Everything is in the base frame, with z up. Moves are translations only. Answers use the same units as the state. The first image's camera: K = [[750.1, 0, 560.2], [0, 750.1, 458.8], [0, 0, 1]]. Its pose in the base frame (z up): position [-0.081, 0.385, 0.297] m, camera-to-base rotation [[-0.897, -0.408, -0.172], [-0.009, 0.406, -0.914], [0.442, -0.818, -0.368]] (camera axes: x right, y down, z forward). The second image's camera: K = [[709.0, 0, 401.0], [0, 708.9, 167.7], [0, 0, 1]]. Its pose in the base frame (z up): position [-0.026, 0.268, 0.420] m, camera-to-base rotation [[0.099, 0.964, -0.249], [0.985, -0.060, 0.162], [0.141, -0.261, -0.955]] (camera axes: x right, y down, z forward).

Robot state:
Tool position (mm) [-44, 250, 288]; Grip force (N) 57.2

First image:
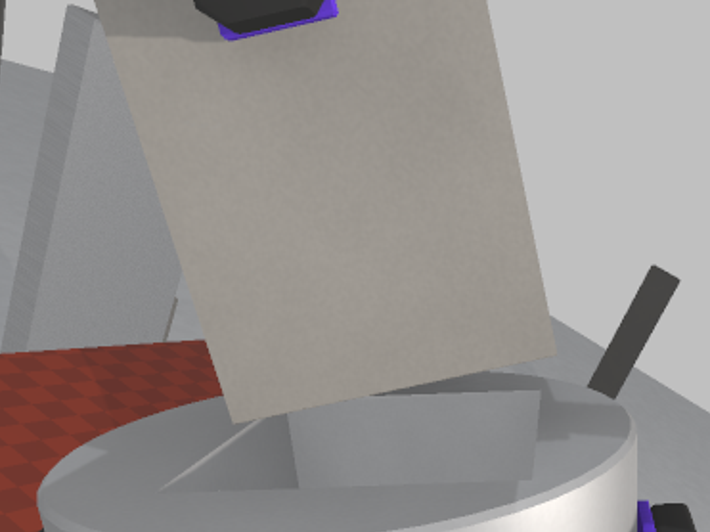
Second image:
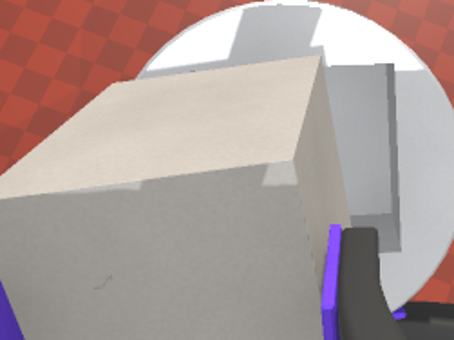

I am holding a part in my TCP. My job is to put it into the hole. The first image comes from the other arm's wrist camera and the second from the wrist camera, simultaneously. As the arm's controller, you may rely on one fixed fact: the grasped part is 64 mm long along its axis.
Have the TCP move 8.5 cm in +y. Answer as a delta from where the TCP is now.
[0, 85, 0]
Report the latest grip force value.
57.2 N
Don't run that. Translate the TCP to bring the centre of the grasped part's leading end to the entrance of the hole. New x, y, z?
[-45, 265, 281]
